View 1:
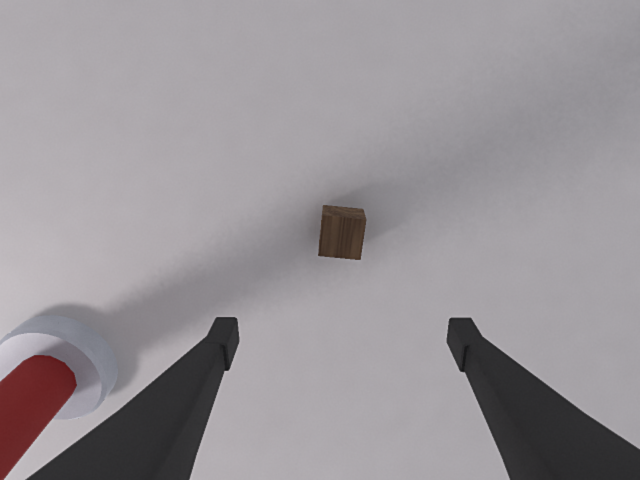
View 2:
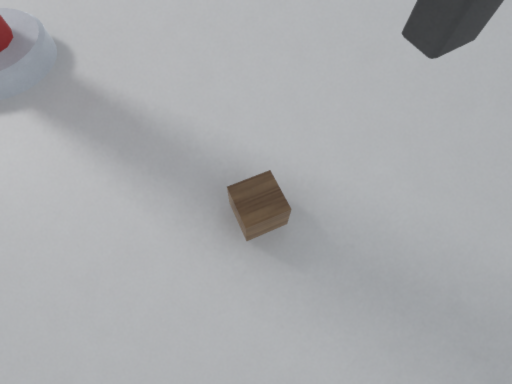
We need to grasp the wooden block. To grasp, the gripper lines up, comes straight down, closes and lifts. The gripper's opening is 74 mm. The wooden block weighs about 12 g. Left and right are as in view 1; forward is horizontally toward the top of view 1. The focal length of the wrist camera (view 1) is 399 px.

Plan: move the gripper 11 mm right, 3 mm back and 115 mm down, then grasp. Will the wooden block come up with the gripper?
No

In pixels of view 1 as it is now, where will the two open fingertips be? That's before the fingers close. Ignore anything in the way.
(295, 229) and (414, 229)
